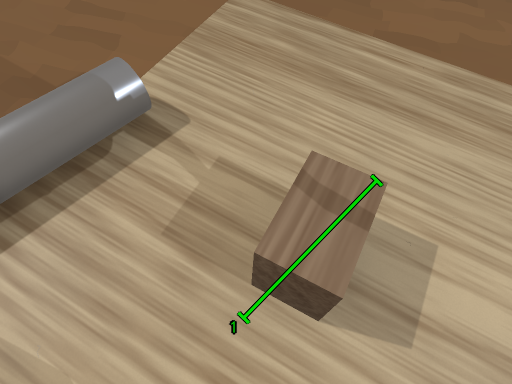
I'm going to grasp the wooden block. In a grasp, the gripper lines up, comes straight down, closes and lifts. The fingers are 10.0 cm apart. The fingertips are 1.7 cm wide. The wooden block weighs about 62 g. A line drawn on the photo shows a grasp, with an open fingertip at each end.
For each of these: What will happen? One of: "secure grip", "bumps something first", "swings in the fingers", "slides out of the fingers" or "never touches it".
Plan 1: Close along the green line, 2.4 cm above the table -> secure grip
